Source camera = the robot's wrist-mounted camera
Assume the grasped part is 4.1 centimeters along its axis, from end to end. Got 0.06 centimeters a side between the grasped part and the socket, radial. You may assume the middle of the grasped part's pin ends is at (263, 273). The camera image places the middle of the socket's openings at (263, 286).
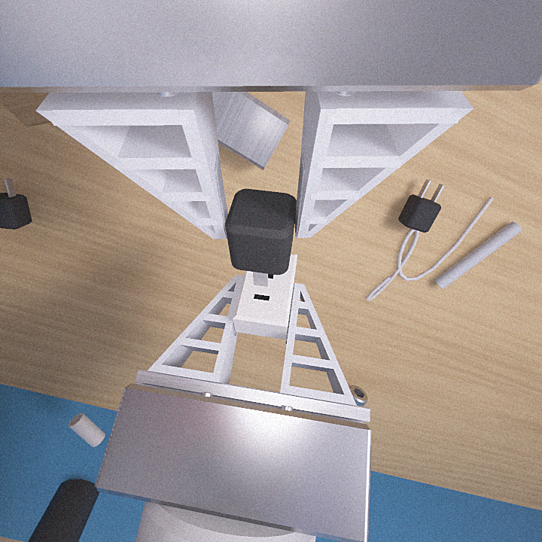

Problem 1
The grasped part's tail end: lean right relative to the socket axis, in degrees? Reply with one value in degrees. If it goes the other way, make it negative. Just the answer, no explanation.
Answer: 0.1

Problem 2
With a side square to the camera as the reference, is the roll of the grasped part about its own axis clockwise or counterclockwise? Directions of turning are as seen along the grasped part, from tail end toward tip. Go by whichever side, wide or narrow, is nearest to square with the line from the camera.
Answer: Clockwise

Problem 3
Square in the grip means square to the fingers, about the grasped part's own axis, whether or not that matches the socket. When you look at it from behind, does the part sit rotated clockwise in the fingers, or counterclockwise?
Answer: clockwise

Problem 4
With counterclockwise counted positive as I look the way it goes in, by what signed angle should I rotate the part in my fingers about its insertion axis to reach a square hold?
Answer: 10.3°
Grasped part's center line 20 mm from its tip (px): (262, 246)
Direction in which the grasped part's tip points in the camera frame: [-0.01, 0.57, 0.82]
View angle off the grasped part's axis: 34.0°
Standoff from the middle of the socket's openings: 10.4 mm
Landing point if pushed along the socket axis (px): (263, 285)
